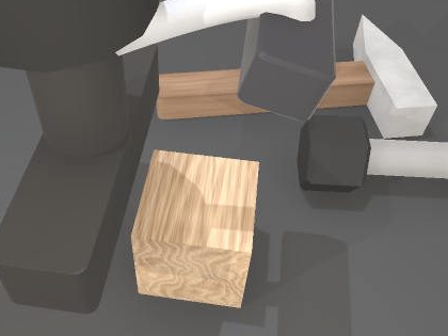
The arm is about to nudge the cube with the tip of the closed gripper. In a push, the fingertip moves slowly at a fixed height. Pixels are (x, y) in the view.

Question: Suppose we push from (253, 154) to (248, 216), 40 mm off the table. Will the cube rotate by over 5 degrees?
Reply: Yes
